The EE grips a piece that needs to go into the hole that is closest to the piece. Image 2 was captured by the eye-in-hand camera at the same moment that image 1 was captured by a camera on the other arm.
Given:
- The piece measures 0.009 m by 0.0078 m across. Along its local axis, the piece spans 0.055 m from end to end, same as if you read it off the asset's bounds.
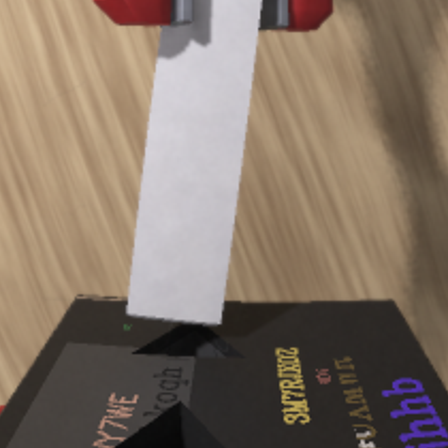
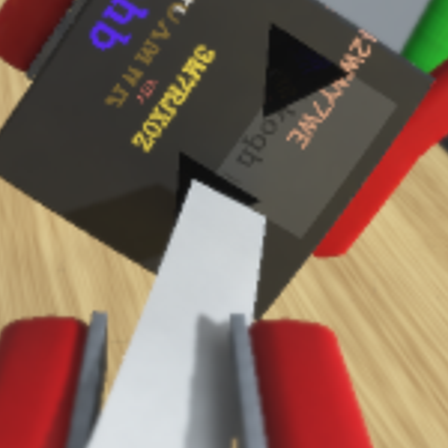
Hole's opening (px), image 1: (190, 341)
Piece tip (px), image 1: (172, 314)
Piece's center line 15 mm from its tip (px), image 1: (191, 166)
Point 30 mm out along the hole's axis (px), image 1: (190, 38)
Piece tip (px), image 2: (218, 215)
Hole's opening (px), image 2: (204, 198)
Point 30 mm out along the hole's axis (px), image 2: (221, 321)
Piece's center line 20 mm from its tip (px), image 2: (195, 300)
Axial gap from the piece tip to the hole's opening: 3.0 mm
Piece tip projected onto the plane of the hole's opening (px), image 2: (217, 206)
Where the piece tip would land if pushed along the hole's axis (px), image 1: (173, 340)
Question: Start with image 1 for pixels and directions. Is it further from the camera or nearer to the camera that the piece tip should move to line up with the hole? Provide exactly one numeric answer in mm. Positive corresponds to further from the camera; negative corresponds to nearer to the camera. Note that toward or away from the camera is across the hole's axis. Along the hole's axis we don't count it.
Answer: -0.2
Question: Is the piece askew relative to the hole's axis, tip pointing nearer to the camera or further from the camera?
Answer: Nearer
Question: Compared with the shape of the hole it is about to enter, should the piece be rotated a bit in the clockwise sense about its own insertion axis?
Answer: Yes
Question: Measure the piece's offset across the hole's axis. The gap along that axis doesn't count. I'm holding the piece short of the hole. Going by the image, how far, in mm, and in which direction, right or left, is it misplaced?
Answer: 1.7 mm, left
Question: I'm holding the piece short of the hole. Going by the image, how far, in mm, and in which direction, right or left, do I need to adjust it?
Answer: 1.7 mm, right
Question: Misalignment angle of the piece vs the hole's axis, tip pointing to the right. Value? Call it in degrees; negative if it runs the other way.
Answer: -7.1
